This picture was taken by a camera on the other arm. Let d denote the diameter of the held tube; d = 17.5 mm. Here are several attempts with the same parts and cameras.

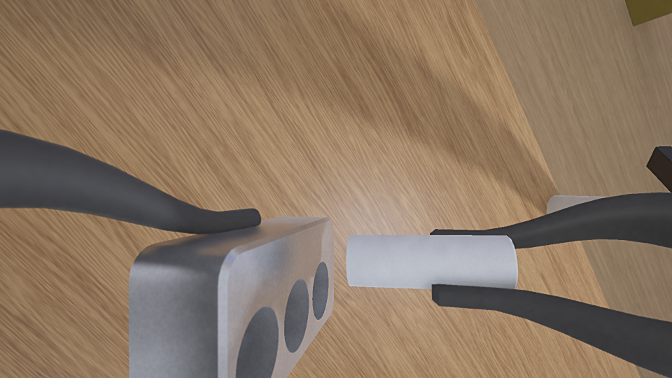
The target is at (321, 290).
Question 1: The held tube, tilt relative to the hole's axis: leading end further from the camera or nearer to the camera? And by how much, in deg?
Nearer, 1.1 degrees
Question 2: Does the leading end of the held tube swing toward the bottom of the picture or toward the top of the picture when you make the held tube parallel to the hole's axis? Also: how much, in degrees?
Up, 1.6 degrees
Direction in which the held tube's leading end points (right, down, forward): [-0.98, 0.03, 0.21]

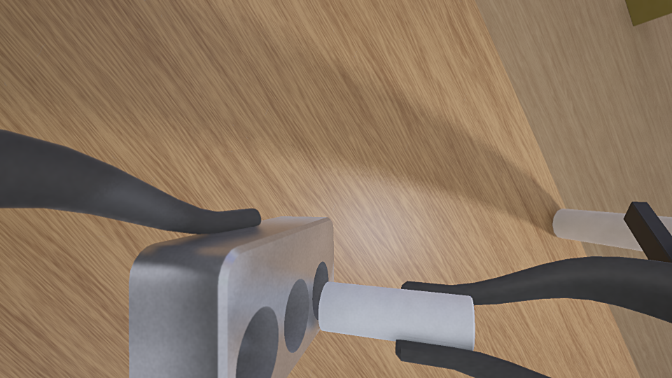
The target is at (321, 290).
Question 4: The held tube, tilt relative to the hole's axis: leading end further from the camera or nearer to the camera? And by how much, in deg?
Further, 1.8 degrees
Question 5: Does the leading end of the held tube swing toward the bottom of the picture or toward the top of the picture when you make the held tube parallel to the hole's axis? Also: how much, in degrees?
Down, 2.0 degrees
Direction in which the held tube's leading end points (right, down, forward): [-0.96, -0.02, 0.28]
